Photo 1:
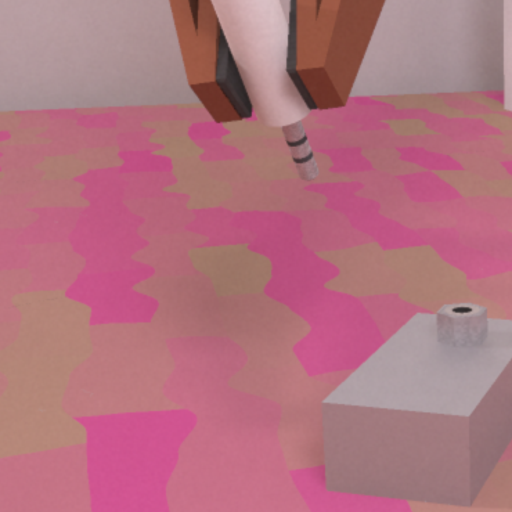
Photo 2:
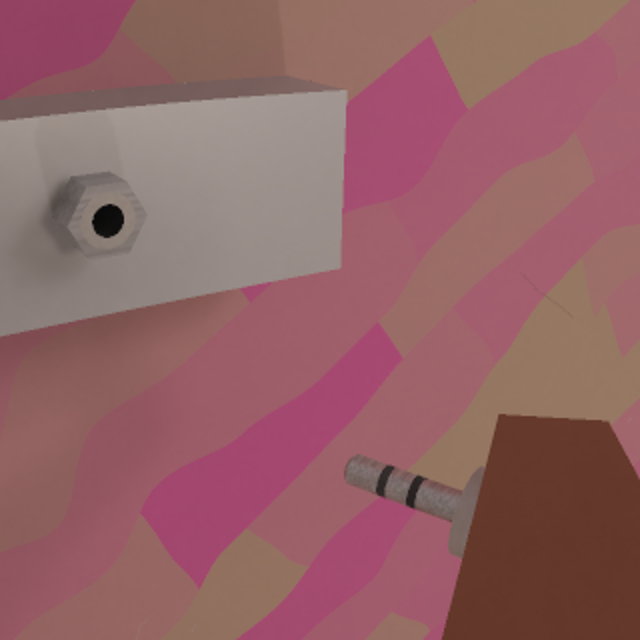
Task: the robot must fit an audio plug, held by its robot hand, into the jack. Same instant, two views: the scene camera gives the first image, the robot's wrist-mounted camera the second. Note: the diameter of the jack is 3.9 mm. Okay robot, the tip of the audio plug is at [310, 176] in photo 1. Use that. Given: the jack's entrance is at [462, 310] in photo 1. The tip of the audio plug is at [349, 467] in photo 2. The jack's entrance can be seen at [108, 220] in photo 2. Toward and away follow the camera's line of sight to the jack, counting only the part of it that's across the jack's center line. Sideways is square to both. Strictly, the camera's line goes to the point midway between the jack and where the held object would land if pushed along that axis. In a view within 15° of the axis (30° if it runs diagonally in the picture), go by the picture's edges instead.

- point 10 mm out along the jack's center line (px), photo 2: [140, 243]
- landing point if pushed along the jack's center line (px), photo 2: [230, 373]
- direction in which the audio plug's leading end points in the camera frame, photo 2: [-0.91, -0.27, 0.32]
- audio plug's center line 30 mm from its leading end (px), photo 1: [254, 25]
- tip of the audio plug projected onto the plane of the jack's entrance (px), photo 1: [318, 326]
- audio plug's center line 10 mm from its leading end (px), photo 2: [433, 498]
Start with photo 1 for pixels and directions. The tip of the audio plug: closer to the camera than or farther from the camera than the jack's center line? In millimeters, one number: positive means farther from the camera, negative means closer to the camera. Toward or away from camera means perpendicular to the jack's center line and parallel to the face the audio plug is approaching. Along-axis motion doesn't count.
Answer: -6.6
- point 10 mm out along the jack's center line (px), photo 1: [461, 259]
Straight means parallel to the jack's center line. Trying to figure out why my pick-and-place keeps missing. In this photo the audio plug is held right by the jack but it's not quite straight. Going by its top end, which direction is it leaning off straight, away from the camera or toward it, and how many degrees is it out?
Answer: Toward the camera, 24°
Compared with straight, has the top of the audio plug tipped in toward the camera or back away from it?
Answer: It has tipped 24 degrees in toward the camera.
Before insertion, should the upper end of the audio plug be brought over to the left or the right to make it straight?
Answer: right
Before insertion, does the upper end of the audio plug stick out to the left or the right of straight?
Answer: left
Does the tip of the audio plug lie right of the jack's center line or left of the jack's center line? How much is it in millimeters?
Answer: left, 26.7 mm
